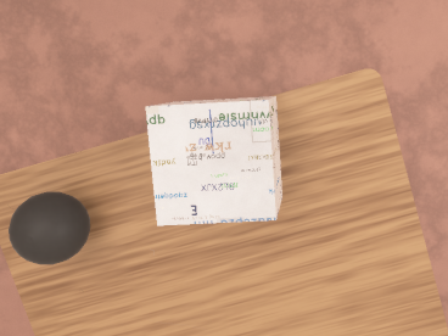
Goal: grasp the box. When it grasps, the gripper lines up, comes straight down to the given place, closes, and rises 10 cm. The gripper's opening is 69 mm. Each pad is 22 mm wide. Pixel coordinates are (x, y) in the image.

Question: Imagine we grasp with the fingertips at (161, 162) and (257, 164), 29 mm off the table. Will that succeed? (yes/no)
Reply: no
